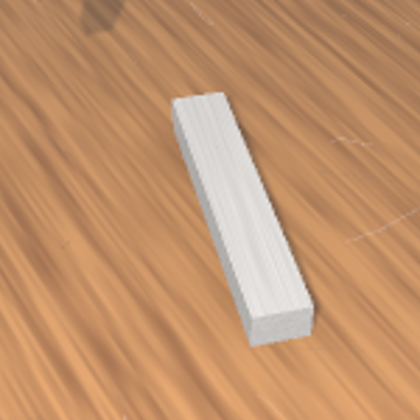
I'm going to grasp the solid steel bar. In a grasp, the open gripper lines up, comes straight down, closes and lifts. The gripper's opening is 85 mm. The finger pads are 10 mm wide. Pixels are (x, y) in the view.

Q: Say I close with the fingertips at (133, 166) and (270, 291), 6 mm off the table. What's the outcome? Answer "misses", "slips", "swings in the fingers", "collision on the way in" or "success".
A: collision on the way in
